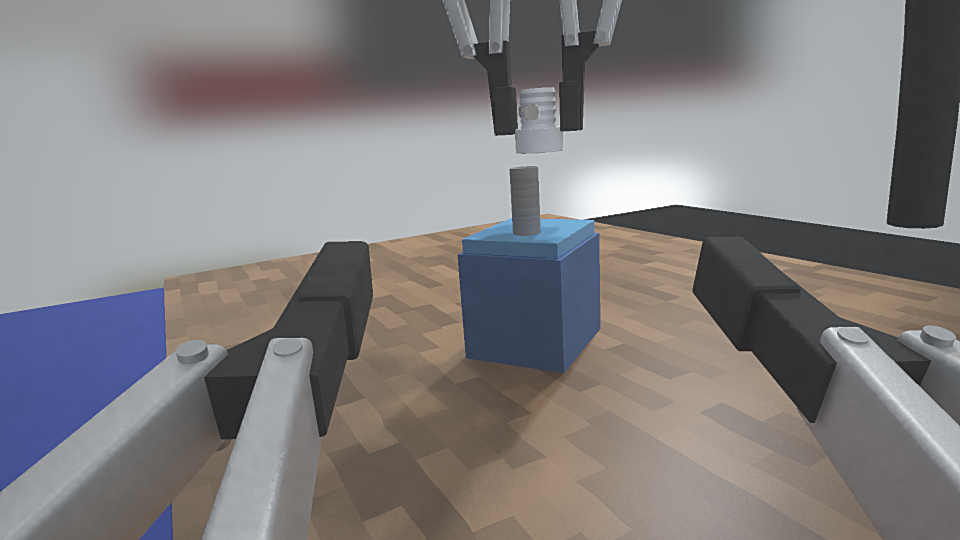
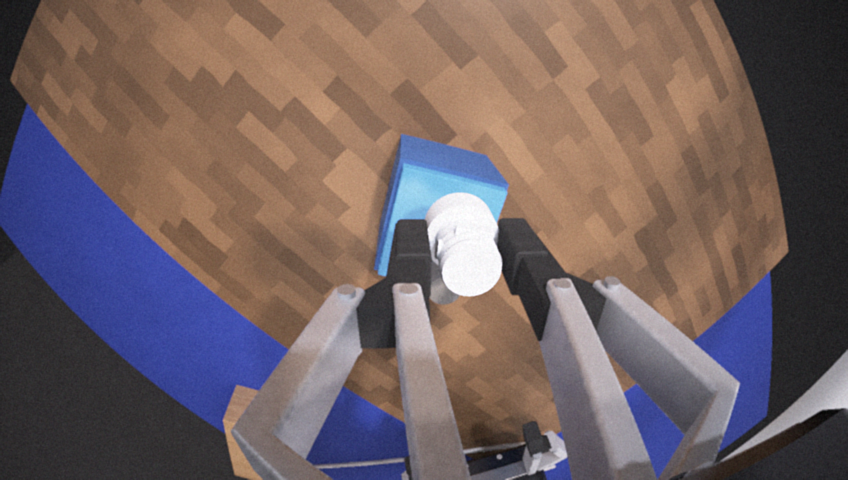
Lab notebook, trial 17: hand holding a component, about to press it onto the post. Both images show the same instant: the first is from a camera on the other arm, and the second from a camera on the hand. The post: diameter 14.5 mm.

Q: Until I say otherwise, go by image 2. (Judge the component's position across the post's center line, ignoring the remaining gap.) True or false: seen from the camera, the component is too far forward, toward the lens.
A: True

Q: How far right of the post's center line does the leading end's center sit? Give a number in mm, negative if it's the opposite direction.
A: 11

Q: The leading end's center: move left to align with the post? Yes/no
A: Yes
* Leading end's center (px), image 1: [539, 151]
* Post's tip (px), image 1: [523, 167]
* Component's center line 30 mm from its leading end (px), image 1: [537, 95]
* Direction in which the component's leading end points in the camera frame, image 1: [0.07, 0.96, 0.26]
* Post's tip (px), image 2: [444, 291]
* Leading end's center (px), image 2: [458, 224]
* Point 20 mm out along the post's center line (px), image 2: [449, 320]
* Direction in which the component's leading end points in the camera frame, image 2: [-0.05, -0.46, 0.89]
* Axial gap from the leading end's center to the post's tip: 5 mm
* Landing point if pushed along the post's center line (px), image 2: [456, 219]
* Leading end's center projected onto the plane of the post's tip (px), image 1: [539, 161]
